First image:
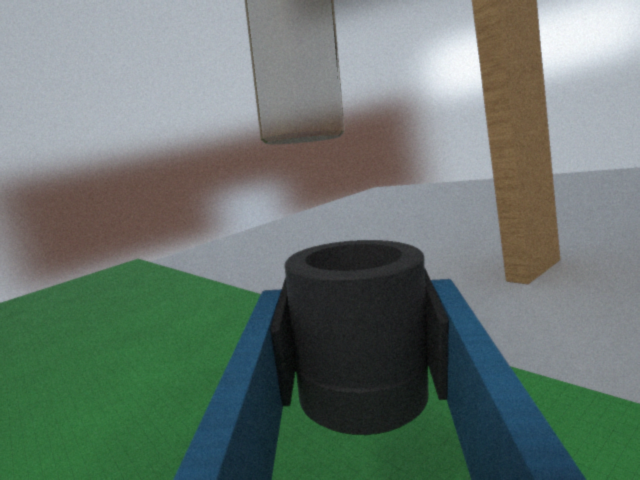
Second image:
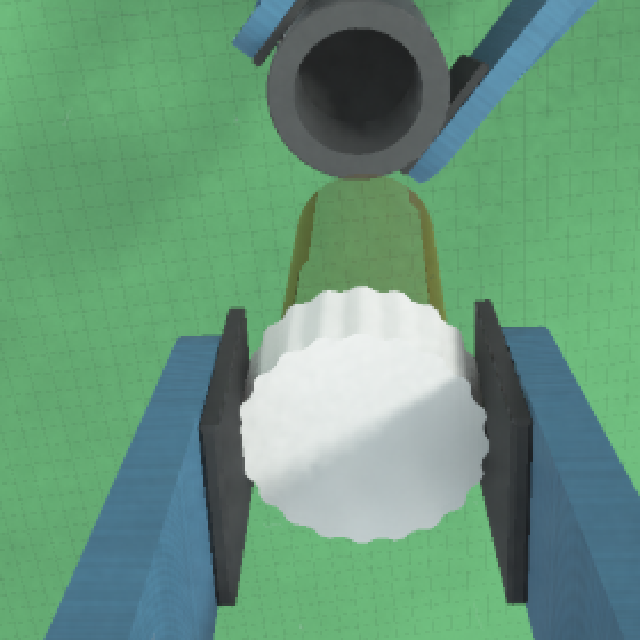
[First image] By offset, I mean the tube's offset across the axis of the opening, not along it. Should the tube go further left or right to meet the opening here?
right

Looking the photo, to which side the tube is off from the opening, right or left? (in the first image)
Left

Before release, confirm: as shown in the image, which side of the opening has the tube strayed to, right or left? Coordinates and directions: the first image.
Left

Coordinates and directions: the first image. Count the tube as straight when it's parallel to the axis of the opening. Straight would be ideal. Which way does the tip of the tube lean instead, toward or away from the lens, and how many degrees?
Toward the lens, 4°

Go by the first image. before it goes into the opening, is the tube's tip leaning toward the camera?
yes

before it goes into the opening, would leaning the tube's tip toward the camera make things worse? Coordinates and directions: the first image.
yes

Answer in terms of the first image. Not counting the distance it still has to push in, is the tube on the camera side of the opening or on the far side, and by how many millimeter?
On the far side, 13 mm.

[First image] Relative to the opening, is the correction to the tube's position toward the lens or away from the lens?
Toward the lens
